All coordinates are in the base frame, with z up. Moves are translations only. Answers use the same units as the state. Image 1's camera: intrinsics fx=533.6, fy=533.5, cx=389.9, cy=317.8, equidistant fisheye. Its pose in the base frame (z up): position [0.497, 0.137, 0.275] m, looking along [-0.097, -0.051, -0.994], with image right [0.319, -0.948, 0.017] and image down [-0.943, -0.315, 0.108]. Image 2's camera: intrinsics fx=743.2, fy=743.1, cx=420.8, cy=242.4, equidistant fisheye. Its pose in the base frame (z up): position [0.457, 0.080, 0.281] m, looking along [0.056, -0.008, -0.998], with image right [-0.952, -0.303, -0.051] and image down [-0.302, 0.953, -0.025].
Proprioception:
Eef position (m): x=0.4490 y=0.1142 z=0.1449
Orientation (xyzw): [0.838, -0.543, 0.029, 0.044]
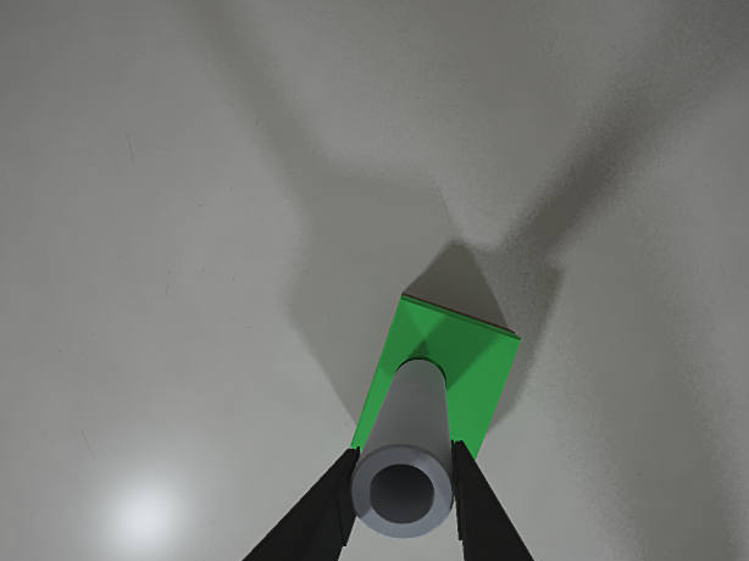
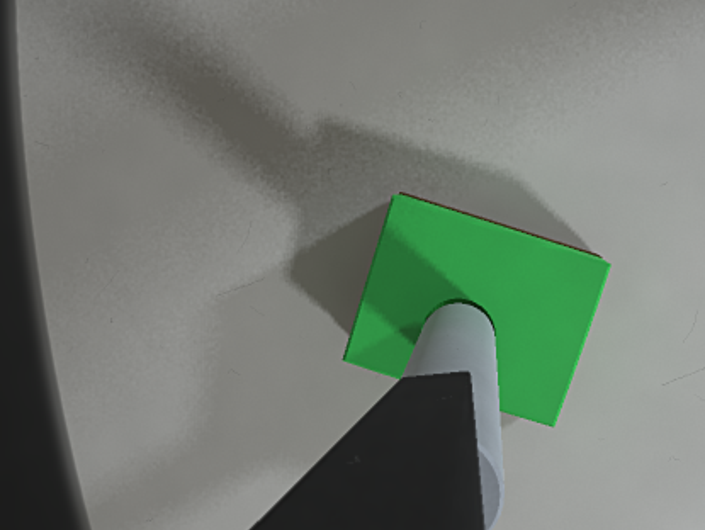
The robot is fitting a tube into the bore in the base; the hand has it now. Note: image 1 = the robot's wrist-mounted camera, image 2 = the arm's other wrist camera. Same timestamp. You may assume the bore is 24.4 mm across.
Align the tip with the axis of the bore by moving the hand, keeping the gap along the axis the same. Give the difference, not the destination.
x=0.0003 y=-0.0003 z=0.0000
